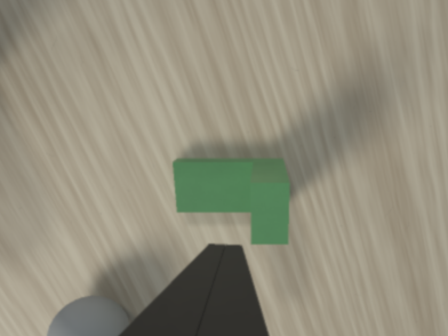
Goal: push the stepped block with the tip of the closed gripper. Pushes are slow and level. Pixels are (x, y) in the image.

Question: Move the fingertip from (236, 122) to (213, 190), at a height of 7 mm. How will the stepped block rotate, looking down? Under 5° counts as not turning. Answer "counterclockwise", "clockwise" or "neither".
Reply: counterclockwise
